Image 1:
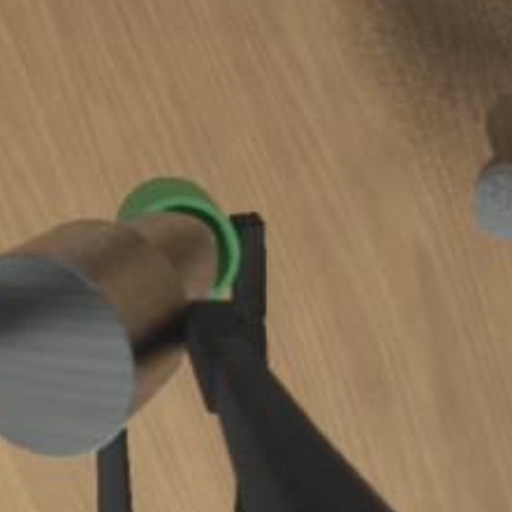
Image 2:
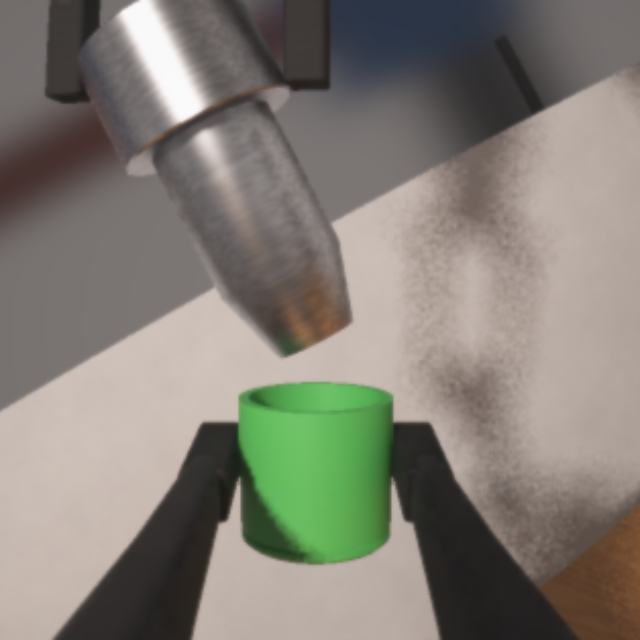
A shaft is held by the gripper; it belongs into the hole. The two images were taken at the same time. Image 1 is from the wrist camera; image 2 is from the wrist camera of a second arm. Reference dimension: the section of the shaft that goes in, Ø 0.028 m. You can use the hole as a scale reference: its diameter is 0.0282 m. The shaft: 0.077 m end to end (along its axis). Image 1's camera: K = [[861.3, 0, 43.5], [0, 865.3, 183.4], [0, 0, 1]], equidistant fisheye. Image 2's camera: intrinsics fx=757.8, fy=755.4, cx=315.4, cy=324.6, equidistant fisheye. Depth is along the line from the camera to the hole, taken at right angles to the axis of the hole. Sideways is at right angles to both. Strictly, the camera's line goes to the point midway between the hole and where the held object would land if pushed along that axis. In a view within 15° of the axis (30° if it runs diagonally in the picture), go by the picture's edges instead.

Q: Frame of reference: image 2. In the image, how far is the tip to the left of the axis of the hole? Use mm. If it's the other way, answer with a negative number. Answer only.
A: -0.2
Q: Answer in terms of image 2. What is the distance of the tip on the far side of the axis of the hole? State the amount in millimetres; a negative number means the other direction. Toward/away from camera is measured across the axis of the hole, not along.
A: 5.2
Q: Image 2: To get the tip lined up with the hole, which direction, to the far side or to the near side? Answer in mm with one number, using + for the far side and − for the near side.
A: -5.2
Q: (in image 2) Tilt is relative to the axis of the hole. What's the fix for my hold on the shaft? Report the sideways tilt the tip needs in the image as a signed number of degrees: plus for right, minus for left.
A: -27°
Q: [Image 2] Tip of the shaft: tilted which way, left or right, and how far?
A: 27° to the right
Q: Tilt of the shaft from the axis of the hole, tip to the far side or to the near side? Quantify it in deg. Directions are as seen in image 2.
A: 1° to the near side
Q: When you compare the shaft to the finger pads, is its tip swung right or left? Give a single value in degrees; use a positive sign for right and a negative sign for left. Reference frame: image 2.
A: 27
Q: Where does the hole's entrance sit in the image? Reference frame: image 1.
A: x=180, y=256
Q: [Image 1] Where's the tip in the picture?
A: x=184, y=249
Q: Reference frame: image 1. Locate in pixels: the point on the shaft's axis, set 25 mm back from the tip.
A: x=147, y=277
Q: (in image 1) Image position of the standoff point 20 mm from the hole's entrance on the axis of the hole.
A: x=189, y=278
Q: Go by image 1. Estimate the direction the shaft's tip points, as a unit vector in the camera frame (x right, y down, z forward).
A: [0.49, -0.19, 0.85]
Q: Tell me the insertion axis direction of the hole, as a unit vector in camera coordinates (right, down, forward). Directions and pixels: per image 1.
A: [0.03, -0.19, 0.98]
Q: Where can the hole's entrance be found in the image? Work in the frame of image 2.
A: x=315, y=396
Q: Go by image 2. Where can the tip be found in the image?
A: x=316, y=339
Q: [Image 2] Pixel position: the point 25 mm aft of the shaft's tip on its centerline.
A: x=262, y=235
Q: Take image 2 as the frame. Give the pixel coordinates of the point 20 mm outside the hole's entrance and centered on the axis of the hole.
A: x=315, y=301
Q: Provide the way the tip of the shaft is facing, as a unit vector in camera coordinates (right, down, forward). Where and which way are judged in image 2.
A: [0.46, 0.89, 0.08]
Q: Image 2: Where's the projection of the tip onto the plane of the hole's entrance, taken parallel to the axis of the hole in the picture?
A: x=316, y=391
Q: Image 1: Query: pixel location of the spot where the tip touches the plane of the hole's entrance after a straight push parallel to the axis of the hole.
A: x=179, y=237
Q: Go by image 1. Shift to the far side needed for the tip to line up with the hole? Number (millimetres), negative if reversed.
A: 4.8
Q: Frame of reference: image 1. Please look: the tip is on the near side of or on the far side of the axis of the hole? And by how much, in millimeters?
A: 4.8 mm to the near side
